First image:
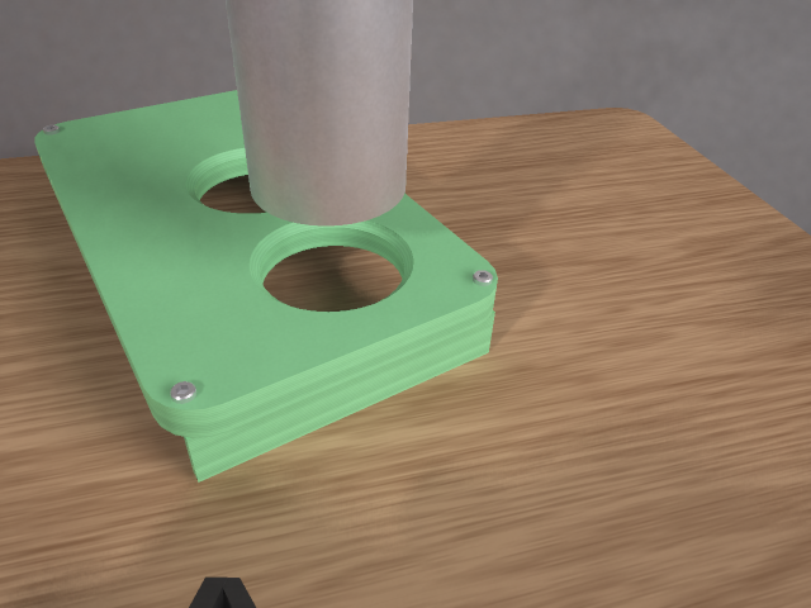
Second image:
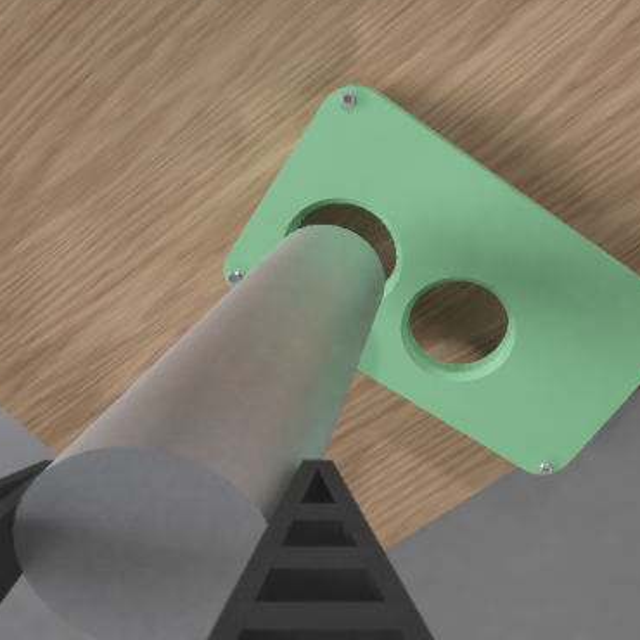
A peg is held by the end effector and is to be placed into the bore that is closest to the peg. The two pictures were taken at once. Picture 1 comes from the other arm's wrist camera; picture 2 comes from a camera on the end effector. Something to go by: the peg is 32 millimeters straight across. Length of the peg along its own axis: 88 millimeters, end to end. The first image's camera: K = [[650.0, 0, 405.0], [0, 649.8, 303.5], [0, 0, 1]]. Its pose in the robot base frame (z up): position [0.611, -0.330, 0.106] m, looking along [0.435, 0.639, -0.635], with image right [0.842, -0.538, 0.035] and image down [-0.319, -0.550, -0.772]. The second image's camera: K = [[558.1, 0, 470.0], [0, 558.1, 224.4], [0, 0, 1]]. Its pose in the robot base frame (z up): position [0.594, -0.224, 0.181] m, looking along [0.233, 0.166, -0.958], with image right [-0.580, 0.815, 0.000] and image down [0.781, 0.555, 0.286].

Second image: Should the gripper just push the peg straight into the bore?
Yes. It's lined up and straight, so slide it straight in.

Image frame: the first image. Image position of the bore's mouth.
[332, 259]

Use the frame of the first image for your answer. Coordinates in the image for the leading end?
[328, 184]

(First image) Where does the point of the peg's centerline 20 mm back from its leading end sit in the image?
[324, 89]

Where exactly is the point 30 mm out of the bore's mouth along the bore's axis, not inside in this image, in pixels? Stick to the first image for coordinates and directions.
[326, 135]

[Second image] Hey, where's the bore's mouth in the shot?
[342, 256]

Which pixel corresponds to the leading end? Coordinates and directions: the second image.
[326, 280]

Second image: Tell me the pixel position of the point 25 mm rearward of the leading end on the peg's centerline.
[300, 321]

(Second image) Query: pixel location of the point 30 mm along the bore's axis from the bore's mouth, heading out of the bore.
[316, 296]

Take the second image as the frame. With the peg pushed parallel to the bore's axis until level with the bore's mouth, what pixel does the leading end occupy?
[342, 256]

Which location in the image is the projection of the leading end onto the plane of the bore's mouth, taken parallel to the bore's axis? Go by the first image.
[332, 259]
